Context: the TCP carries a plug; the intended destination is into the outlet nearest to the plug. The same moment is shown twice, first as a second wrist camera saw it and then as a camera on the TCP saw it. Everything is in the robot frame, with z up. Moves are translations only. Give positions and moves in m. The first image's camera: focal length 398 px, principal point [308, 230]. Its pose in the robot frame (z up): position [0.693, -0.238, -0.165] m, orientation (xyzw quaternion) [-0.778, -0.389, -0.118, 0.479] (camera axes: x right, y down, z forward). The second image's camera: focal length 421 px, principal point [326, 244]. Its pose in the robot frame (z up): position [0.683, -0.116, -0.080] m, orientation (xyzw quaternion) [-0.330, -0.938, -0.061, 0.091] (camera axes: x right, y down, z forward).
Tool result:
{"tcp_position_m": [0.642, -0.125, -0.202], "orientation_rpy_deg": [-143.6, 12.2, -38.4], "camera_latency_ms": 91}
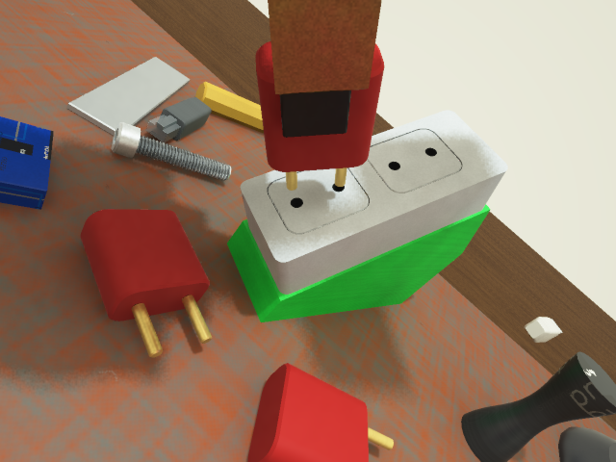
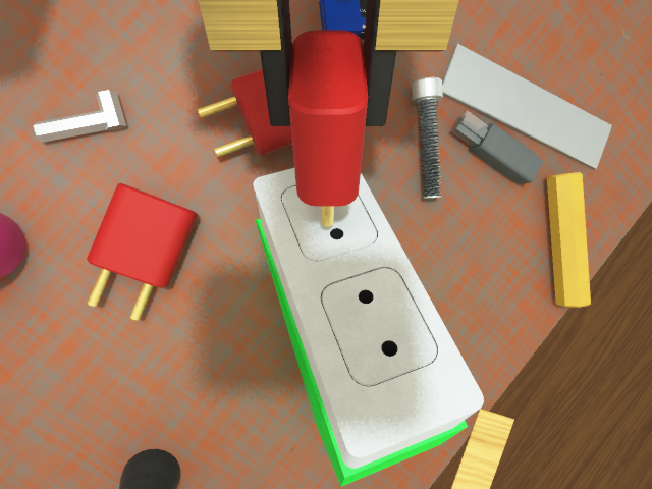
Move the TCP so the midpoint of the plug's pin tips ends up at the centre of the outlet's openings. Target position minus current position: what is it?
[0.002, 0.004, -0.005]
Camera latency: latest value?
91 ms
